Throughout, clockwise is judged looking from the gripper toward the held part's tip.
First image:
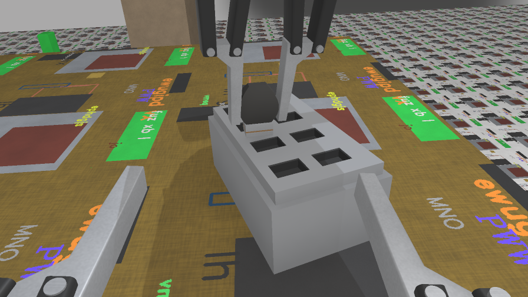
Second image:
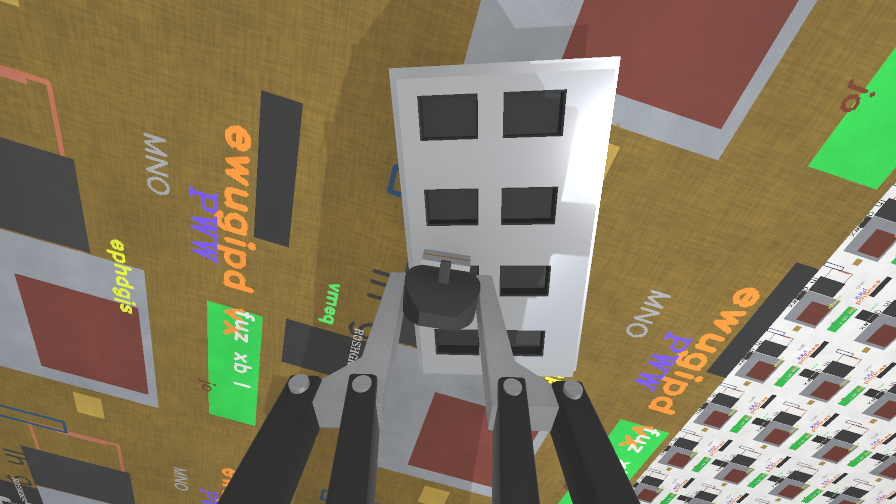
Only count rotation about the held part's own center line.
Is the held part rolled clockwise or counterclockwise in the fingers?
Clockwise
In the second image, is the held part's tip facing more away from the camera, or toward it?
Away
